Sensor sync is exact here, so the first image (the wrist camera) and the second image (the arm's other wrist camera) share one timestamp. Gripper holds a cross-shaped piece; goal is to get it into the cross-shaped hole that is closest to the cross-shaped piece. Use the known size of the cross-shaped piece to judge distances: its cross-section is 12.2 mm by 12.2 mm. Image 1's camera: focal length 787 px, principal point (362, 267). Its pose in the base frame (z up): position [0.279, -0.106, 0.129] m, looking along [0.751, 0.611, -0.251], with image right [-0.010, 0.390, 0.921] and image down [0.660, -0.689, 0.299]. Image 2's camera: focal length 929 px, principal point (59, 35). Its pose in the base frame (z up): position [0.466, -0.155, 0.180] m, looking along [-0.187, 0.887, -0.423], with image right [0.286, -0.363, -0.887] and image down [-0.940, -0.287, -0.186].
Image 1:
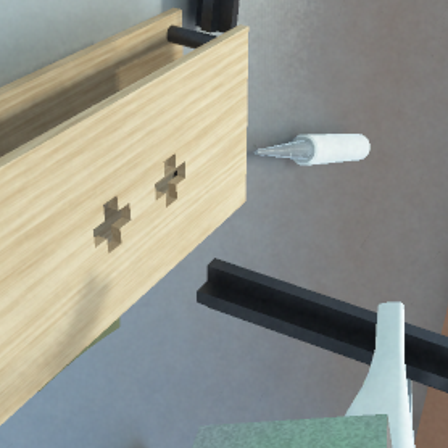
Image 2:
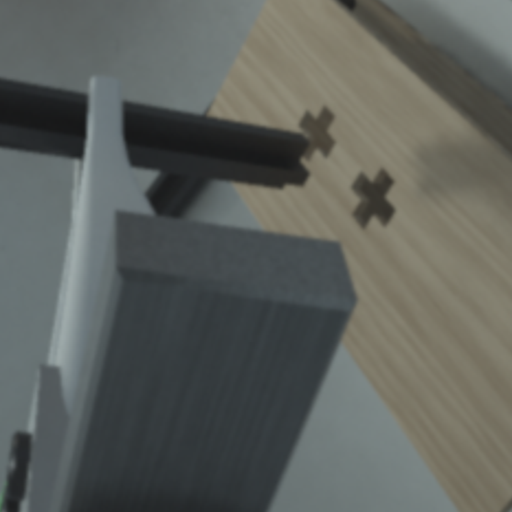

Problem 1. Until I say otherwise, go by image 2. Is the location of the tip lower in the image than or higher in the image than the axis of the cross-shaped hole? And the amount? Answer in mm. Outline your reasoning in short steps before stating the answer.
Tip at (292, 161), cross-shaped hole at (372, 198)
Gap along the axis ≈ 27.2 mm
Pushed straight in, it lands at (389, 177)
Its miss has a component of 23.2 px toward the top of the picture
Scale that way ≈ 4.58 px/mm
Offset = 23.2 / 4.58 = 5.1 mm
Answer: Higher, 5.1 mm

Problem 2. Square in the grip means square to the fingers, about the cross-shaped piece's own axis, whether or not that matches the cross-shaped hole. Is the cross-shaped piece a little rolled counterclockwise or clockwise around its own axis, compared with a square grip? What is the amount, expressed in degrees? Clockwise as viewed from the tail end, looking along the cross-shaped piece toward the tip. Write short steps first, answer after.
Across its tip, its midline runs from (278, 184) to (306, 138)
Square in the fingers, that would run from (278, 184) to (306, 138)
So it's rolled about 0°
Answer: 0°

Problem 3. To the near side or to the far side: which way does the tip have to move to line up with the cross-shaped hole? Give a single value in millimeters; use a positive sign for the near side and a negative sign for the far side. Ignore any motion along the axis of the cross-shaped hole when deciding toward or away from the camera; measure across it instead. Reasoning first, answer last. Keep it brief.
Image 2: tip at (292, 161), cross-shaped hole at (372, 198)
Image 1: tip at (210, 282), cross-shaped hole at (112, 224)
Let g be the gap along the axis, d the offset away from image 2's camera, and s the offset downward in image 2
s ≈ -5.1 mm
In image 2 it looks 16.3 mm out along the axis: 0.71 g + 0.71 d + 0.01 s = 16.3
In image 1 it looks 5.5 mm across the axis (down is positive): -0.95 d - 0.3 s = 5.5
Solving: g = 27.2 mm, d = -4.2 mm
Answer: -4.2

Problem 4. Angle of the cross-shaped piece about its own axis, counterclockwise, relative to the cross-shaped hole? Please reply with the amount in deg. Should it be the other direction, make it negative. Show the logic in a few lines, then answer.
Across its tip, its midline runs from (278, 184) to (306, 138)
Matched to the cross-shaped hole, that would run from (279, 184) to (306, 137)
So it's rolled about 1° clockwise
Answer: -1
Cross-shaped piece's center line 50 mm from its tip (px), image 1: (411, 352)
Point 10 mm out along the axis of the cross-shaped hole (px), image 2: (338, 193)
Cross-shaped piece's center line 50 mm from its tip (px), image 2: (80, 126)
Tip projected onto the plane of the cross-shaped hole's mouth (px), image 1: (112, 248)

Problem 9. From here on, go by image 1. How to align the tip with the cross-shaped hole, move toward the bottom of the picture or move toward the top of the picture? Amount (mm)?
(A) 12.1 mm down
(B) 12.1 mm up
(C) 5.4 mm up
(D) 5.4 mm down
C

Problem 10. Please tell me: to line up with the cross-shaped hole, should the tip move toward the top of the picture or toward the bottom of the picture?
Up
